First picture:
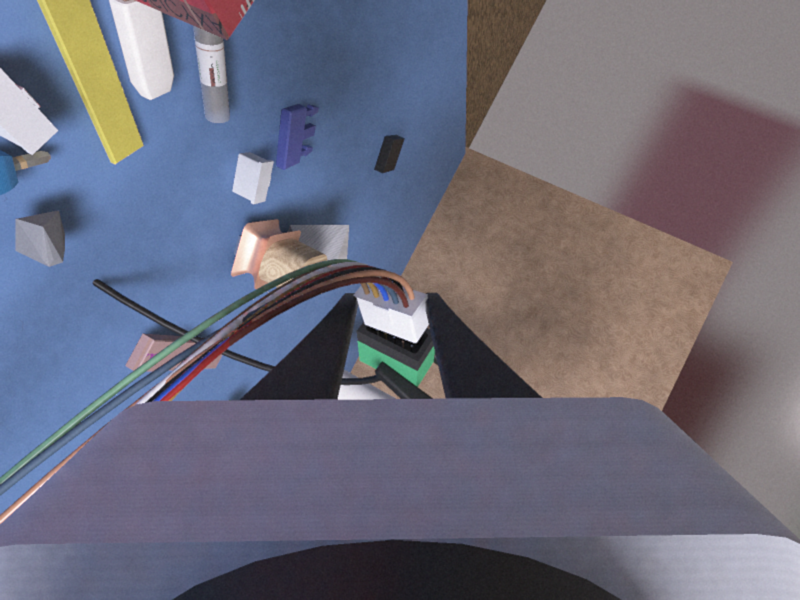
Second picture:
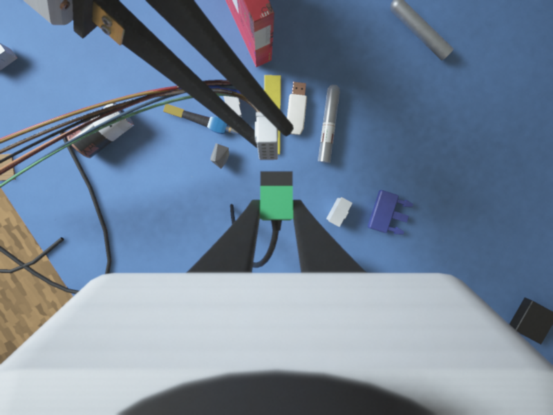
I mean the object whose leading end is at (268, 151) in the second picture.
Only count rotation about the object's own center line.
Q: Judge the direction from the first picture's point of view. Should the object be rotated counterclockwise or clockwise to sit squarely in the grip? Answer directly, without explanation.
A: Counterclockwise

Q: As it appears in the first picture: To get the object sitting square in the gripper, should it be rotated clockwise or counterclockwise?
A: Counterclockwise

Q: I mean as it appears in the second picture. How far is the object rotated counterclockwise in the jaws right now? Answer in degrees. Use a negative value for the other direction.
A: 31
